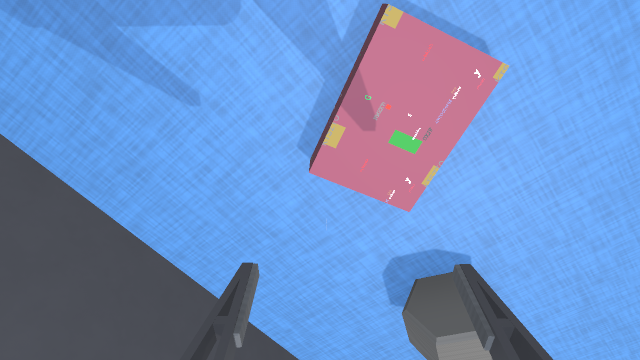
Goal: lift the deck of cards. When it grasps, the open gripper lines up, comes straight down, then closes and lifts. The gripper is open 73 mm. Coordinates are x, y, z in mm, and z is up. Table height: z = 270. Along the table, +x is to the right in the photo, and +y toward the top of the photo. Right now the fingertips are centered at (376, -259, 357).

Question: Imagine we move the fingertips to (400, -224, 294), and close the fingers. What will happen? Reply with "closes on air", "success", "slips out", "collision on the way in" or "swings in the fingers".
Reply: closes on air

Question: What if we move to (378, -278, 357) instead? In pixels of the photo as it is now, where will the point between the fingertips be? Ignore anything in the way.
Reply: (358, 304)

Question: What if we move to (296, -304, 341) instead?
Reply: (183, 311)

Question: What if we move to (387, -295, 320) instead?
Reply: (367, 270)
